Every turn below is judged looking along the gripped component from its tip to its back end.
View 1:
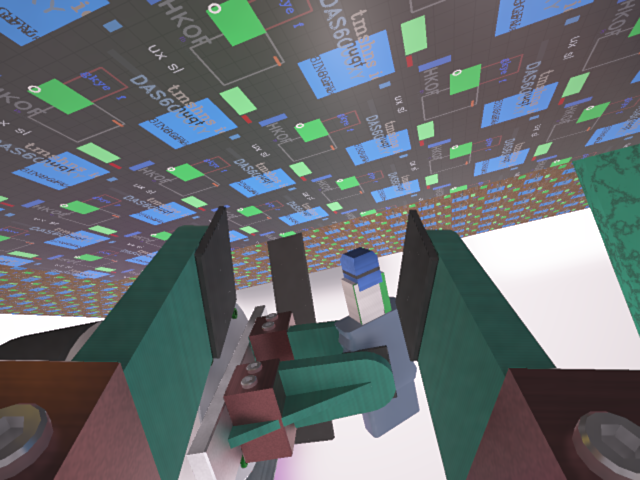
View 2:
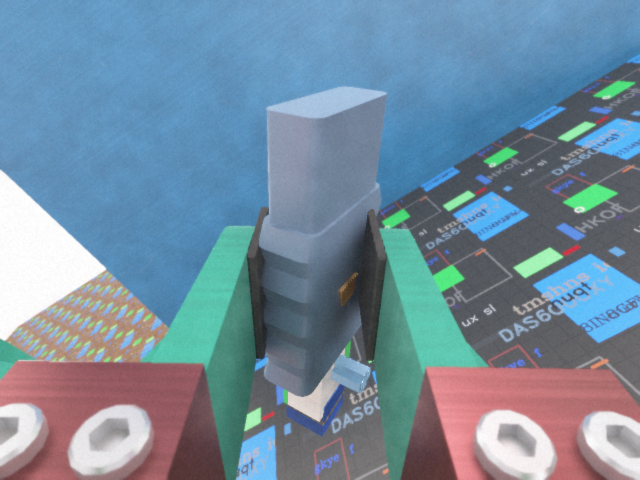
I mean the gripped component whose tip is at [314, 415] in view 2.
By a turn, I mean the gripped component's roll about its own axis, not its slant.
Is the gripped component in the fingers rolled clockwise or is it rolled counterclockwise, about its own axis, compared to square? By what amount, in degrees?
counterclockwise, 30 degrees
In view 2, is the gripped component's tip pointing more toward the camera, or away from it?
away
